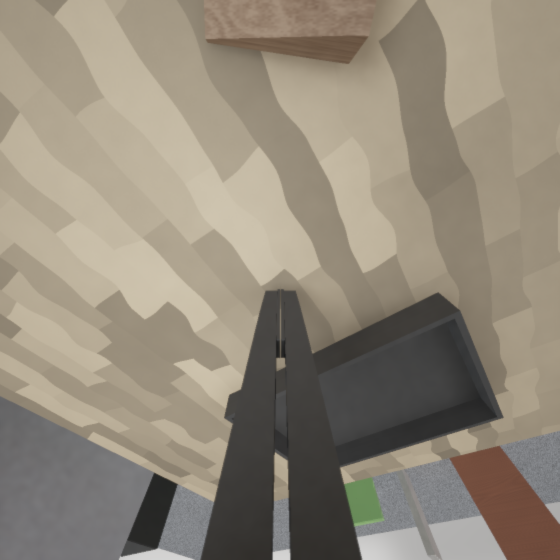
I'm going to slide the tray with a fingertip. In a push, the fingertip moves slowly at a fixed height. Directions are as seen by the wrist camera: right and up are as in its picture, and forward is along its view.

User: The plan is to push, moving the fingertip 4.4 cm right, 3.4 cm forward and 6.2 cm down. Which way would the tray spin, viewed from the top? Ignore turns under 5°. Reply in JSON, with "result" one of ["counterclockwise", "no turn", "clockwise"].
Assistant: {"result": "no turn"}

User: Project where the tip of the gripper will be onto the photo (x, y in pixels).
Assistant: (338, 375)

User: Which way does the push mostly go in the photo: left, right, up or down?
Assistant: down

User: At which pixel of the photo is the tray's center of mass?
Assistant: (358, 400)
